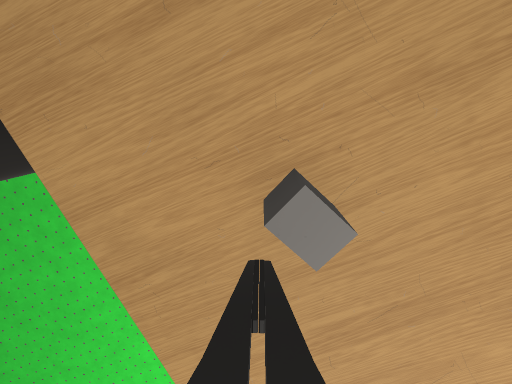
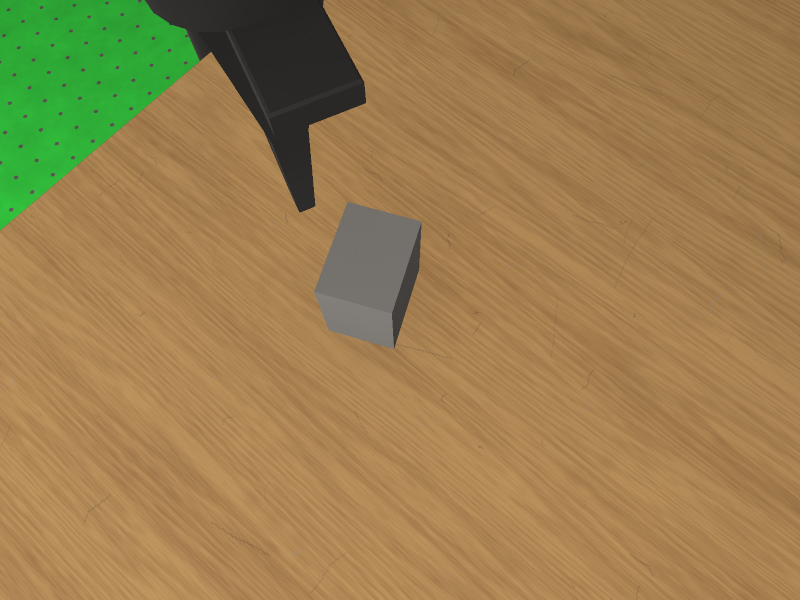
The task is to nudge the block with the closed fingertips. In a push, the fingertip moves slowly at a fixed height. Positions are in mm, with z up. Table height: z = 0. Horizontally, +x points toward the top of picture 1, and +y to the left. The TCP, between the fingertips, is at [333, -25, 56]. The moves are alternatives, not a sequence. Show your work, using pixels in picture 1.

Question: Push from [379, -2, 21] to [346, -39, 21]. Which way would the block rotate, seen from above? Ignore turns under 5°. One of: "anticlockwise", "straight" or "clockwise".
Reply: Center of mass: [304, 214]
Path: [218, 157] to [282, 214]
Looking along the push, its line passes 9 mm right of the center of mass.
Pushing on the right turns it counterclockwise.
Answer: anticlockwise

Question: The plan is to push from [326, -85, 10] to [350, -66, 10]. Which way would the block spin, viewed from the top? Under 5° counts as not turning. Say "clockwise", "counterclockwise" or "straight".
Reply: Center of mass: [304, 214]
Path: [353, 238] to [326, 202]
Looking along the push, its line passes 15 mm right of the center of mass.
Pushing on the right turns it counterclockwise.
Answer: counterclockwise

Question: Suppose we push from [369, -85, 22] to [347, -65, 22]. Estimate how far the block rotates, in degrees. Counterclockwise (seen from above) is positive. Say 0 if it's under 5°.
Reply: Center of mass: [304, 214]
Path: [366, 176] to [327, 213]
Looking along the push, its line passes 10 mm left of the center of mass.
Pushing on the left turns it clockwise.
Answer: -19

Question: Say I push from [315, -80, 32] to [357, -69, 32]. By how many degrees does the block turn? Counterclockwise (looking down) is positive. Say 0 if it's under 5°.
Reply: Center of mass: [304, 214]
Path: [355, 272] to [342, 203]
Looking along the push, its line passes 20 mm right of the center of mass.
Pushing on the right turns it counterclockwise.
Answer: 40

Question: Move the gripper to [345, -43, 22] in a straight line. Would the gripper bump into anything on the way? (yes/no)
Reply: Path of the gripper's tip: [259, 264] to [290, 215]
Height above the table: 56 mm to 22 mm
After 14 mm, a finger hits the block at [282, 241].
Answer: yes

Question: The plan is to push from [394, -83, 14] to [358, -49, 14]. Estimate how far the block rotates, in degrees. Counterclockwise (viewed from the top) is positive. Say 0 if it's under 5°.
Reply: Center of mass: [304, 214]
Path: [362, 130] to [300, 192]
Looking along the push, its line passes 8 mm right of the center of mass.
Pushing on the right turns it counterclockwise.
Answer: 32
